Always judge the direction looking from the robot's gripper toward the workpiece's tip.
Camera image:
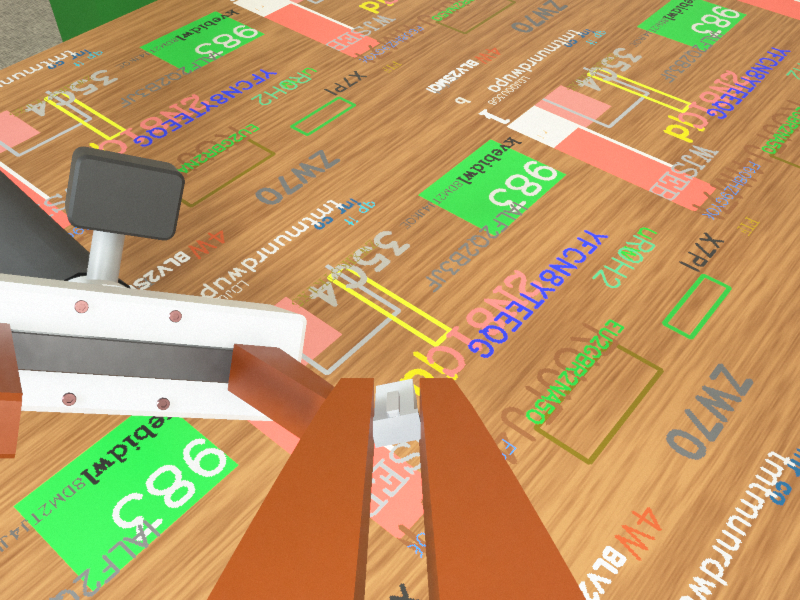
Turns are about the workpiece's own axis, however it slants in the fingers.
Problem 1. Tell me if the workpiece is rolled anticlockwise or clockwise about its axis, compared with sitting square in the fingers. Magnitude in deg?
12° anticlockwise
